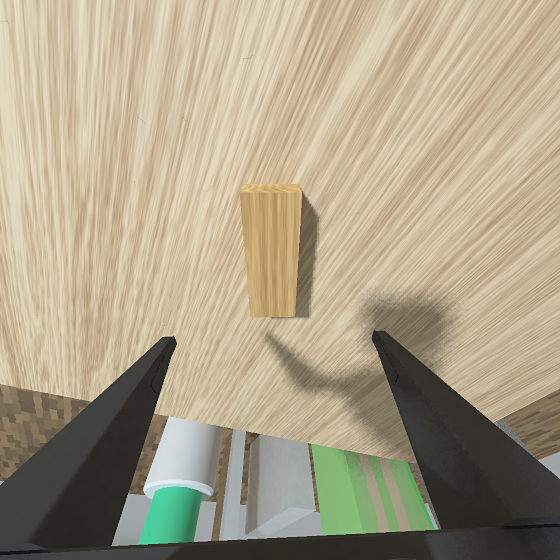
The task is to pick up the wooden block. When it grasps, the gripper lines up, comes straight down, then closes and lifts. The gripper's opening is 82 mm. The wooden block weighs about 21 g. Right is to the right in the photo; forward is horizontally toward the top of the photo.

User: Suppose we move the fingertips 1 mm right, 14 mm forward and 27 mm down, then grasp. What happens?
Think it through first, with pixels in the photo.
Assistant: Open fingertips: [189, 275] and [359, 272]
Their height above the table: 28 mm
Way in: clear.
Between the pads: nothing. They close 10 mm short of it.
Answer: The fingers miss it, and close on air.
